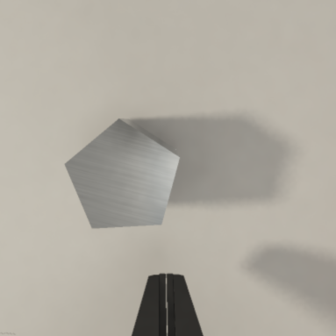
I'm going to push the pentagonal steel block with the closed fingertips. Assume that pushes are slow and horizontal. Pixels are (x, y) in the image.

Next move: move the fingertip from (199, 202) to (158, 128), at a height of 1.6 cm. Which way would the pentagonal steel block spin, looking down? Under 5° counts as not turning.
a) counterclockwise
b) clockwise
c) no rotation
a
